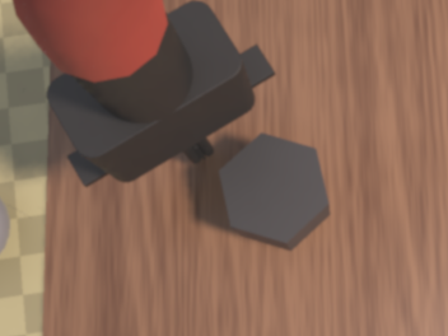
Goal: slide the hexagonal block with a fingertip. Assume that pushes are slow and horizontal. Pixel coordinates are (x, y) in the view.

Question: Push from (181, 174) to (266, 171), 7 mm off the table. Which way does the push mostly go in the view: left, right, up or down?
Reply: right

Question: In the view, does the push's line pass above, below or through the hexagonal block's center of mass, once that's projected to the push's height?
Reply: Above it

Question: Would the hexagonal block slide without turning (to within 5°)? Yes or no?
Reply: No
